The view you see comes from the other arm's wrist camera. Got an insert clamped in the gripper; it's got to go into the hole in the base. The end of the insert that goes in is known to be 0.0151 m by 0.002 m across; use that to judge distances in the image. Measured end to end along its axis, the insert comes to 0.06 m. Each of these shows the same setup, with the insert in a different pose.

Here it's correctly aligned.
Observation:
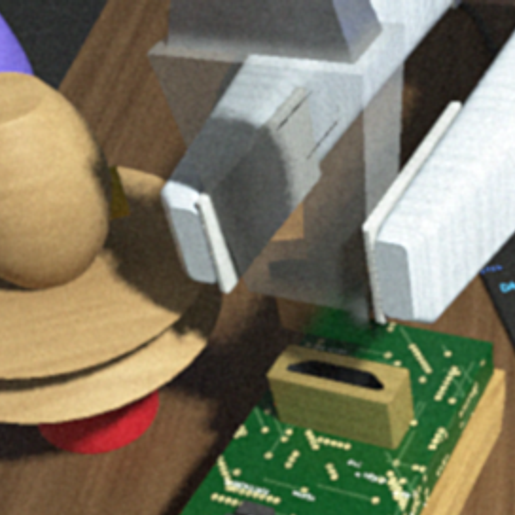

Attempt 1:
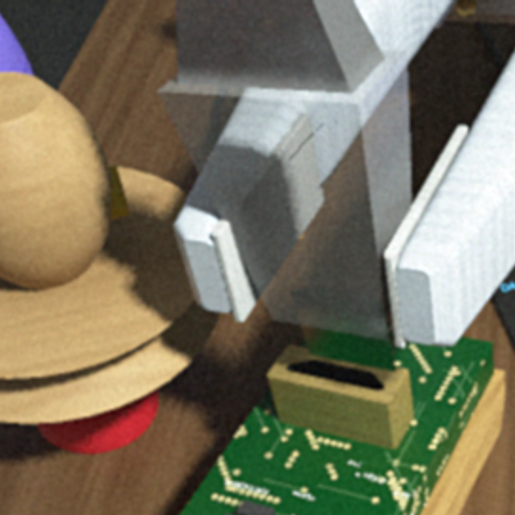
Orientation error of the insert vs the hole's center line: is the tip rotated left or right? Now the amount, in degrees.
Right, 4°
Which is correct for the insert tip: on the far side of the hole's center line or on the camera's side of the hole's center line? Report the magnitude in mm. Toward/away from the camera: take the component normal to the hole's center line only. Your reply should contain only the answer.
Camera's side, 3 mm
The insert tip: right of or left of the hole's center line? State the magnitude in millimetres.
Right, 3 mm
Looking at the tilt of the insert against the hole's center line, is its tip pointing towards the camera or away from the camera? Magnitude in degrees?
Towards, 2°
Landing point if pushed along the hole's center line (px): (359, 384)

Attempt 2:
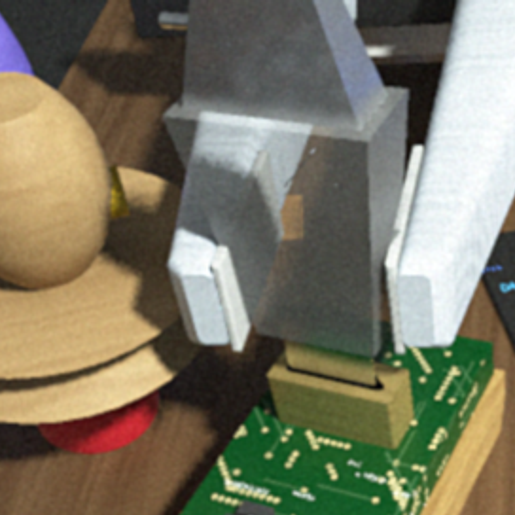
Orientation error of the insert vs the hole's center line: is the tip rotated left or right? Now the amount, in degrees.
0°
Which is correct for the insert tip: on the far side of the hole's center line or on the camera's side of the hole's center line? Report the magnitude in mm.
0 mm
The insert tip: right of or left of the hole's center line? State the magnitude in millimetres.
0 mm
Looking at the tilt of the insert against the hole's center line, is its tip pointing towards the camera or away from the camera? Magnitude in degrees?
0°
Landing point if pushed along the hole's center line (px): (334, 373)

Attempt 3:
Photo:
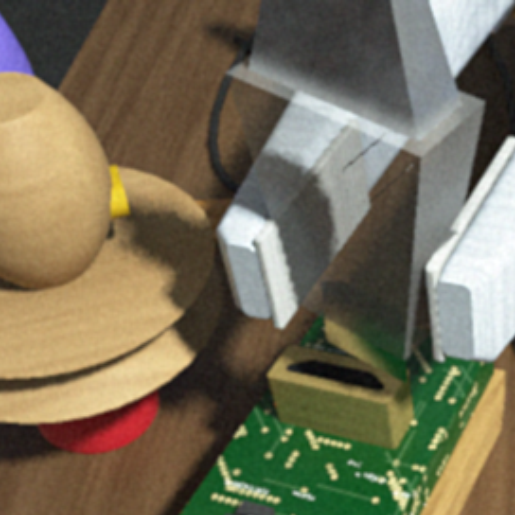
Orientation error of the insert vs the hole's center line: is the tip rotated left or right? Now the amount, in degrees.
Left, 3°
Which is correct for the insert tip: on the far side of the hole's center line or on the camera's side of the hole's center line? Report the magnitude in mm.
Camera's side, 4 mm
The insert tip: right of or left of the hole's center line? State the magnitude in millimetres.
Right, 5 mm
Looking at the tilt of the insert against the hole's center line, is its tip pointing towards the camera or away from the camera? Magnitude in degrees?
Away, 6°
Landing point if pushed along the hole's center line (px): (373, 382)

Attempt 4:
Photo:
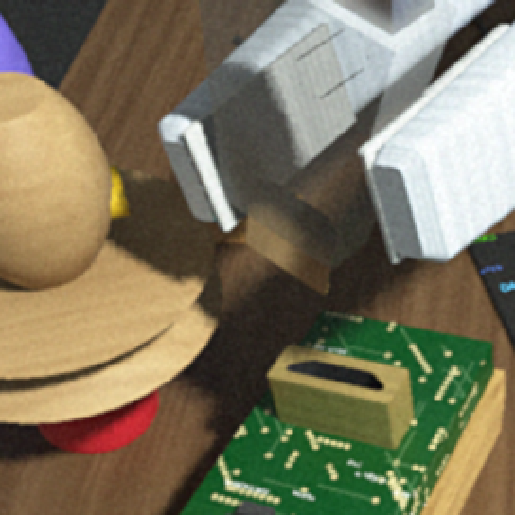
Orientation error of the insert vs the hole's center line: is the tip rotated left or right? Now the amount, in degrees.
Left, 14°
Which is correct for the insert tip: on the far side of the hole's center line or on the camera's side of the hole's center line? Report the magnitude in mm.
Far side, 5 mm
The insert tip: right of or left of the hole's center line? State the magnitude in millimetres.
Left, 4 mm
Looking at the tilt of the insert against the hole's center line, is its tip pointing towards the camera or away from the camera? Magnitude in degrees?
Away, 10°
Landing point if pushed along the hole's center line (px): (309, 357)

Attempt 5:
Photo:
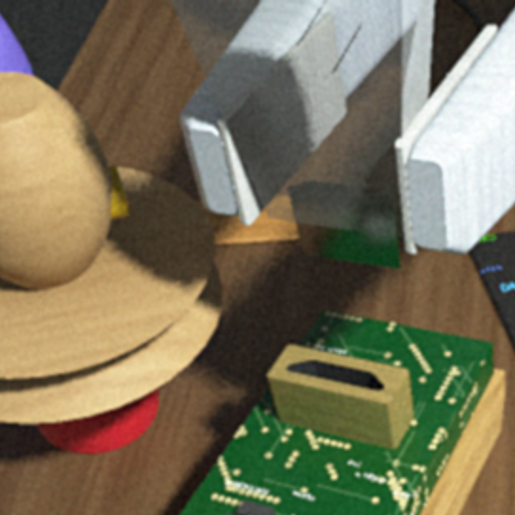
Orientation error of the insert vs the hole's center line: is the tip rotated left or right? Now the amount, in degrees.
Right, 2°
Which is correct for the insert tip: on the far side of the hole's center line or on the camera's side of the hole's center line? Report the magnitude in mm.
Far side, 2 mm
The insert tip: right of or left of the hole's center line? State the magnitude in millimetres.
Right, 5 mm
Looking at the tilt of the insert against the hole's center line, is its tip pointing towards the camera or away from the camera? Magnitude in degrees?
Away, 7°
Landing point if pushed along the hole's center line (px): (369, 359)

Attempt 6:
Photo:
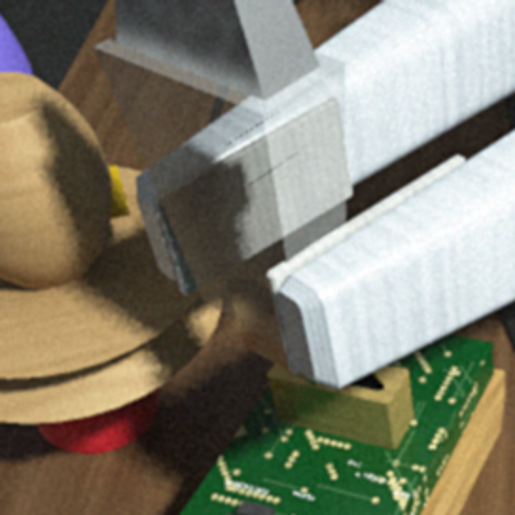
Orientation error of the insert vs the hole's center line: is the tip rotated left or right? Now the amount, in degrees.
0°
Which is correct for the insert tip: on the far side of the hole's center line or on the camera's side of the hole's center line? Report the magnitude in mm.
Camera's side, 9 mm
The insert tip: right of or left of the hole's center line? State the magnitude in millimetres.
Left, 7 mm
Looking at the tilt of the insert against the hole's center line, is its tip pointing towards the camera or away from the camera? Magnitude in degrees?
0°
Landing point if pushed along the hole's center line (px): (298, 421)

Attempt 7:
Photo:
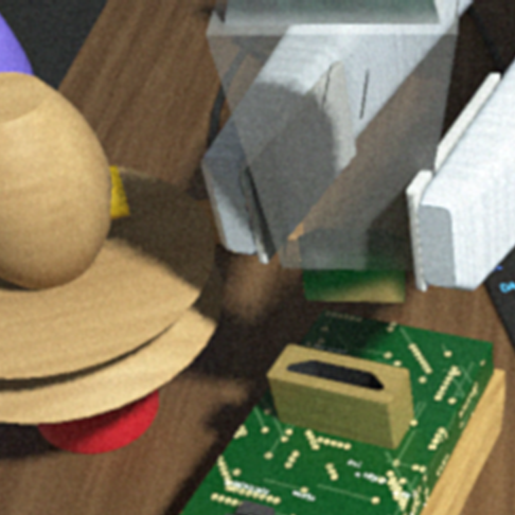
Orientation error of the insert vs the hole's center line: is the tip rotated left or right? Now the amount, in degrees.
Left, 4°
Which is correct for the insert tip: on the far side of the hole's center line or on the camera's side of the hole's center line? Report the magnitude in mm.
Far side, 4 mm
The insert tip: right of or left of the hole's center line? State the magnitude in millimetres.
Right, 5 mm
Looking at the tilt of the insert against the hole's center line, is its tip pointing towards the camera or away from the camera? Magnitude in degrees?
Away, 5°
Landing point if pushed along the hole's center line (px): (364, 350)
